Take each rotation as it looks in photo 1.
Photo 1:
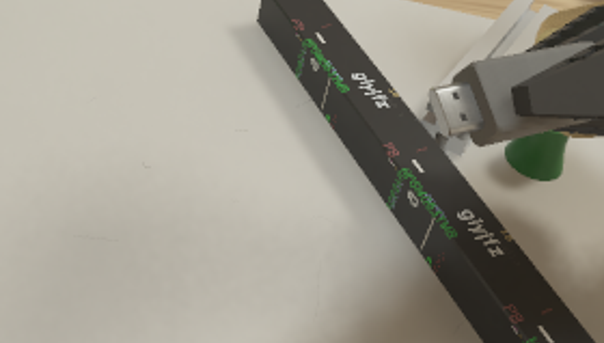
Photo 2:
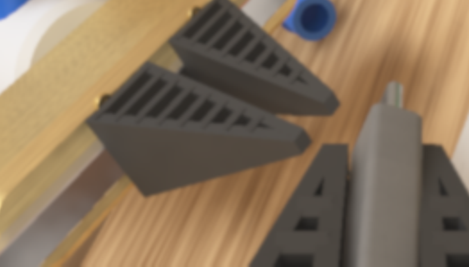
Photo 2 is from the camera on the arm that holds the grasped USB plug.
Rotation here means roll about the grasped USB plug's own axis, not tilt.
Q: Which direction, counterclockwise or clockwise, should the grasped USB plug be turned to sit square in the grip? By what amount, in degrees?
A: 18° clockwise
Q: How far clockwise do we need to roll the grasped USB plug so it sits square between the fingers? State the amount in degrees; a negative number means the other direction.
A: 18
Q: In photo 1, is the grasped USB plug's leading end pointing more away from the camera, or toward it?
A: Toward
